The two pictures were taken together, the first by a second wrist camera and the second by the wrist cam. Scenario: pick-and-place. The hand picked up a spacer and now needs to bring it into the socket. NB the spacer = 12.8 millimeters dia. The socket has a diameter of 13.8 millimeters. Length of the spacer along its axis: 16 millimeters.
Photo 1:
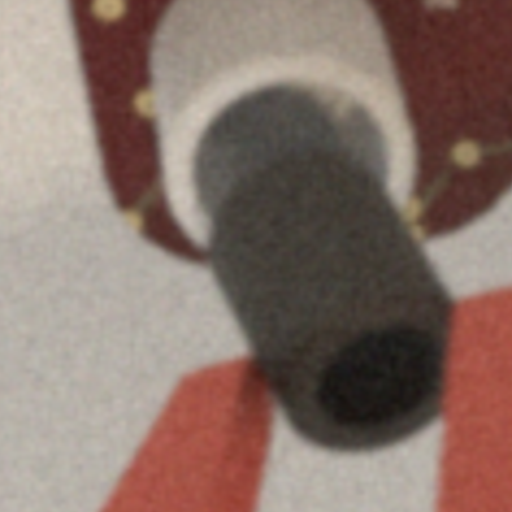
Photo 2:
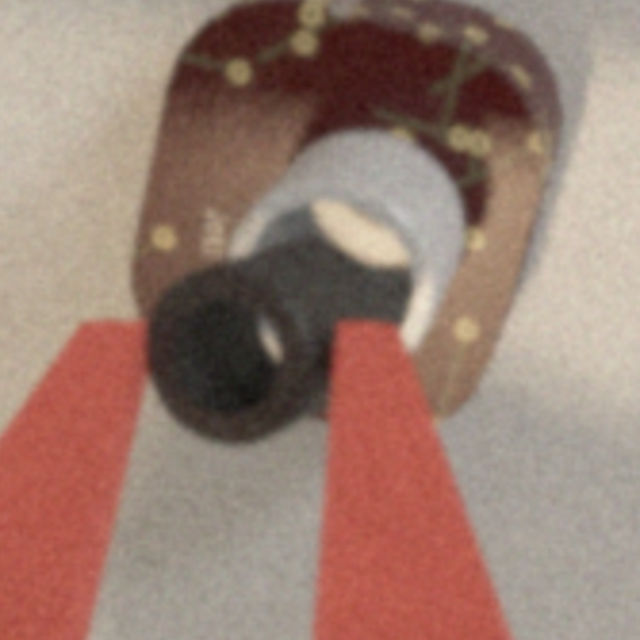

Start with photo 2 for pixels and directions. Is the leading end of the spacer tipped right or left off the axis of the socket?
Right

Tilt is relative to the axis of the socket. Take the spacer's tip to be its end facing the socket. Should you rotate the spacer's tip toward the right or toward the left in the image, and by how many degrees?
Toward the left, 10°

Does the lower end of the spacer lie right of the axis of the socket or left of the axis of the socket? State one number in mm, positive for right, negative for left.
0.3

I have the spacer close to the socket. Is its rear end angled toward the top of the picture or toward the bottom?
Top
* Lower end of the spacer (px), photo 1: [300, 232]
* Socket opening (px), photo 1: [291, 170]
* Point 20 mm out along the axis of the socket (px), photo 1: [325, 331]
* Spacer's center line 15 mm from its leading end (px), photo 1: [377, 372]
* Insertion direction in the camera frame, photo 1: [-0.19, -0.58, 0.79]
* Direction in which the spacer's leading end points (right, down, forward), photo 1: [-0.39, -0.63, 0.67]
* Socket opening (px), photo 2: [328, 285]
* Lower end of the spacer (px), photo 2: [309, 321]
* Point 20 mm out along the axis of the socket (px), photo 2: [270, 374]
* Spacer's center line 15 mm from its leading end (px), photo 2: [228, 356]
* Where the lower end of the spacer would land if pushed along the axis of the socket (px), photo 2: [332, 287]
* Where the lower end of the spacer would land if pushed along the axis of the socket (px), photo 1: [287, 170]

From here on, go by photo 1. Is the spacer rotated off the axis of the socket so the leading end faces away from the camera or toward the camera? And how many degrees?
Toward, 7°

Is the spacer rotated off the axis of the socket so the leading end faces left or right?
Left

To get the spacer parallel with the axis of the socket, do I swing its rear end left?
Yes
